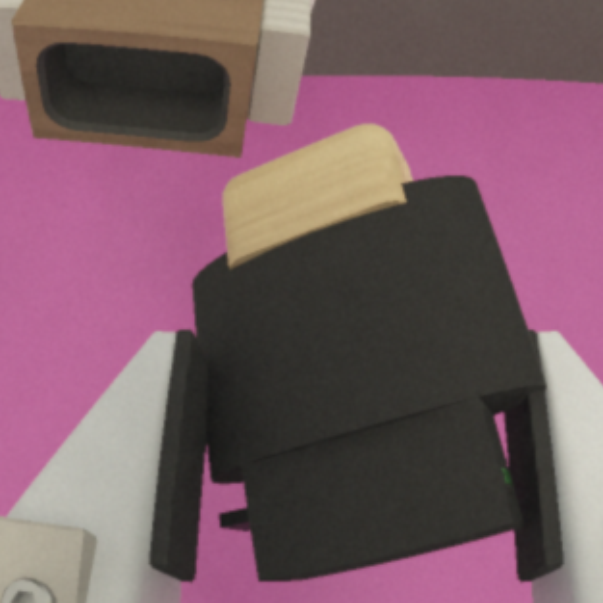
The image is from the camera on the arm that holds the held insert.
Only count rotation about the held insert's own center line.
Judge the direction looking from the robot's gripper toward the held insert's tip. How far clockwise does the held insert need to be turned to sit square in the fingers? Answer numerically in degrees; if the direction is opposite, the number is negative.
21

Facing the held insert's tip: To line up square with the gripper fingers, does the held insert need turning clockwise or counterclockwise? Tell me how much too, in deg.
21° counterclockwise

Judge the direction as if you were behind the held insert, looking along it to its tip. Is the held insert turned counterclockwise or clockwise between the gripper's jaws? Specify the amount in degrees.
21° counterclockwise
